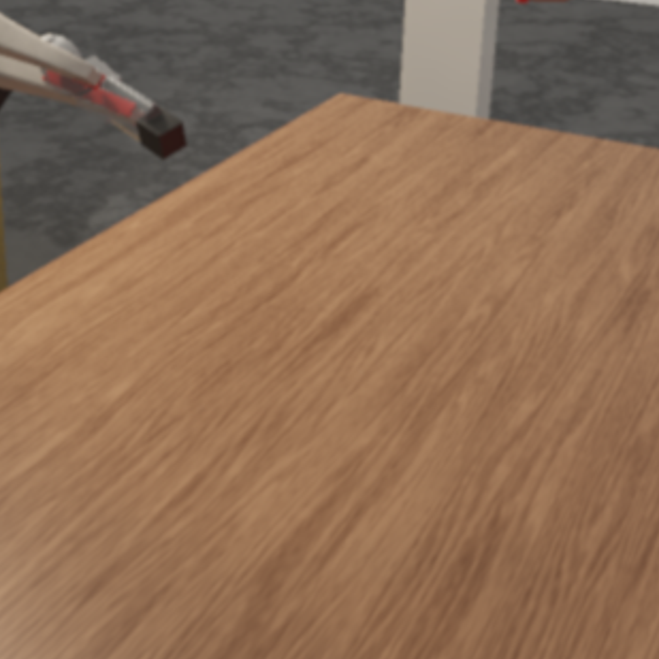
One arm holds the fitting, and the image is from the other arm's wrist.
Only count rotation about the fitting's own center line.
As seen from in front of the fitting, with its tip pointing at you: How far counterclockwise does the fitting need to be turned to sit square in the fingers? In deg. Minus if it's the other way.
29.3
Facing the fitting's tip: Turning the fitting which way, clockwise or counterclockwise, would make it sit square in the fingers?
counterclockwise
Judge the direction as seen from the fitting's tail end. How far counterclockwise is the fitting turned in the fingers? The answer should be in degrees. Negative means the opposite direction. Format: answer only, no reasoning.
29.3
